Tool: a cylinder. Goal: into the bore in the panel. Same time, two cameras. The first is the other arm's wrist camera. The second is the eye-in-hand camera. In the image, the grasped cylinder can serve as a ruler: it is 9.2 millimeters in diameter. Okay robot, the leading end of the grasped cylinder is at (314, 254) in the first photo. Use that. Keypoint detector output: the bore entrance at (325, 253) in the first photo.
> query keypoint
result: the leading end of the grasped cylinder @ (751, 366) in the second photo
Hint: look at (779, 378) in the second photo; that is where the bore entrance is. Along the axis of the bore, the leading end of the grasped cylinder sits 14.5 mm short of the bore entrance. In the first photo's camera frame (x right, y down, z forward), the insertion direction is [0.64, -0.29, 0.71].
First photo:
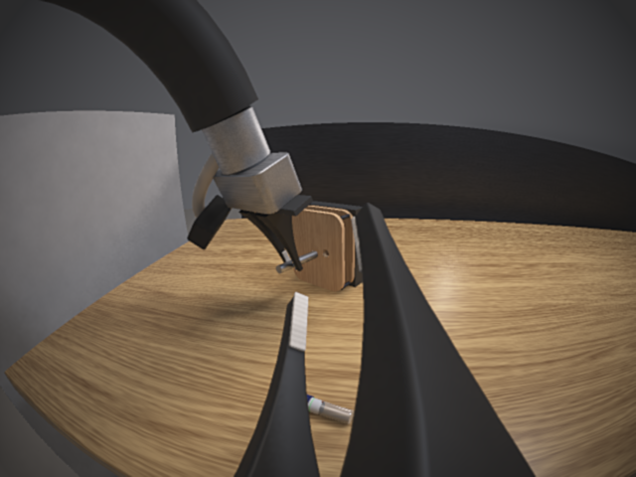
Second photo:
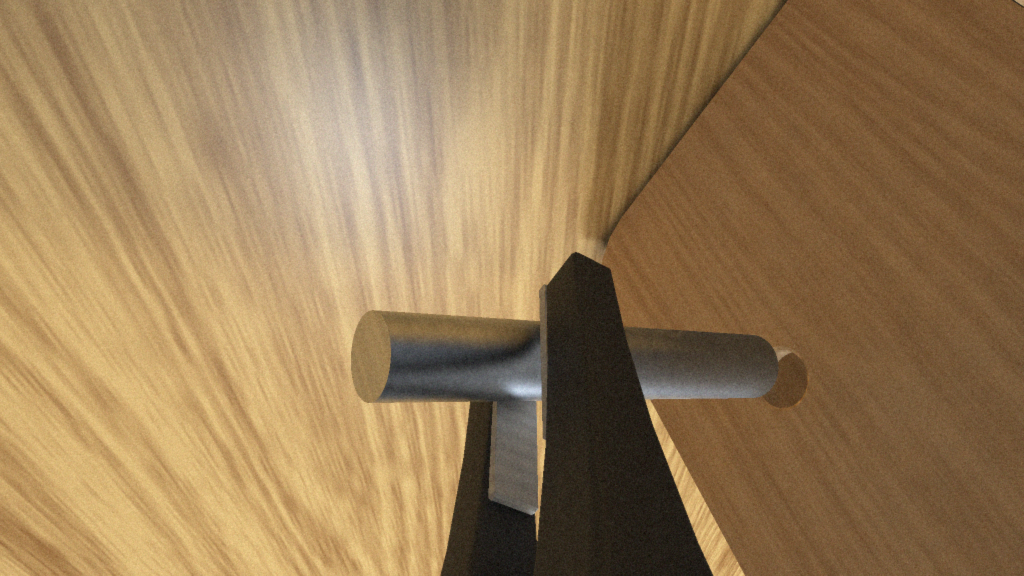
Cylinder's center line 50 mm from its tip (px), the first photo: (285, 266)
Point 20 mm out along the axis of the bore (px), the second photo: (697, 370)

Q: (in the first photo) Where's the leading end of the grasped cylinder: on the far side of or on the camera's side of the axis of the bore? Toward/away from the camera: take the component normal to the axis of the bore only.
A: Far side

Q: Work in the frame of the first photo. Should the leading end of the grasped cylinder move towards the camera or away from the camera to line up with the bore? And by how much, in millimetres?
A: Towards, 2.8 mm

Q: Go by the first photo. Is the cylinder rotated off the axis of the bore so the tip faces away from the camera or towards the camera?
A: Away

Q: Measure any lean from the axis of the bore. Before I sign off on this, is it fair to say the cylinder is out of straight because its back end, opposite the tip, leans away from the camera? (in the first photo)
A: No
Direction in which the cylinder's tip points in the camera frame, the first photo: [0.62, -0.25, 0.74]

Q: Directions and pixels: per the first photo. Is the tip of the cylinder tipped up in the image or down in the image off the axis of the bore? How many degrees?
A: Down, 1°
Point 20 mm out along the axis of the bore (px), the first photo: (315, 258)
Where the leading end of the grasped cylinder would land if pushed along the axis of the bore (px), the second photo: (809, 372)
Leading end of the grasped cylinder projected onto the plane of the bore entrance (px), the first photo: (322, 250)
